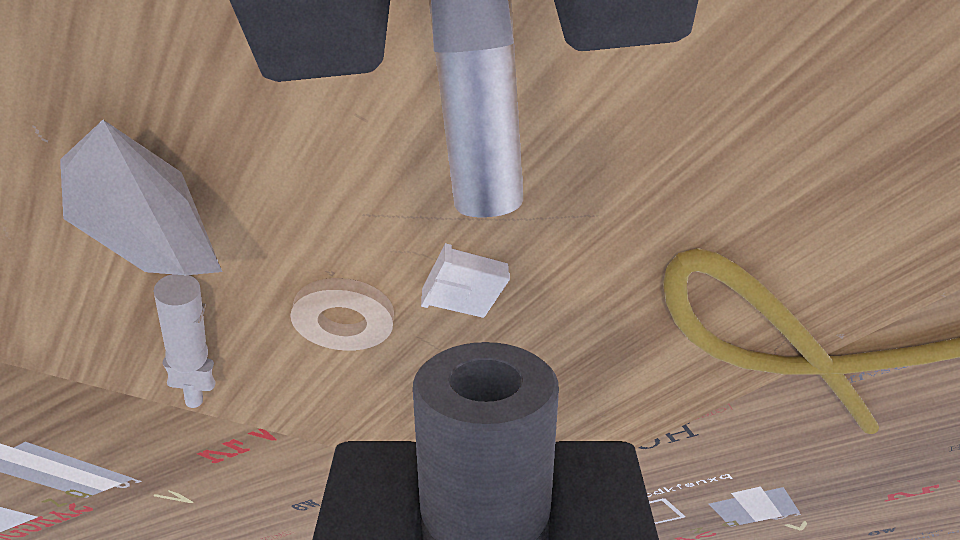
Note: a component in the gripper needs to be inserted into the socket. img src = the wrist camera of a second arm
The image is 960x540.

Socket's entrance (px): [485, 378]
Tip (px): [489, 204]
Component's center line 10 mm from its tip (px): [477, 84]
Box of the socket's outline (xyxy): [450, 358, 521, 400]
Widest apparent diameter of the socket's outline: 71 px
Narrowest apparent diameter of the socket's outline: 42 px
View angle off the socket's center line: 54.5 degrees
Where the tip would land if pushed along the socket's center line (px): [488, 343]

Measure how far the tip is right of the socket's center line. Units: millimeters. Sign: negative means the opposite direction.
0.2

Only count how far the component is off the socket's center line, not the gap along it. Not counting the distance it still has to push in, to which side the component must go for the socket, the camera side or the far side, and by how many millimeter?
To the camera side, 5.8 mm.

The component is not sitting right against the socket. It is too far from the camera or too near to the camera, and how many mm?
Too far from the camera, by 5.8 mm.

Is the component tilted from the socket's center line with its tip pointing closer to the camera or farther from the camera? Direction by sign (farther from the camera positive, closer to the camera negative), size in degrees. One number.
4.2

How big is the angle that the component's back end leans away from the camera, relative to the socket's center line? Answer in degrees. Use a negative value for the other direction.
-4.2
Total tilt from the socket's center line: 6.7 degrees
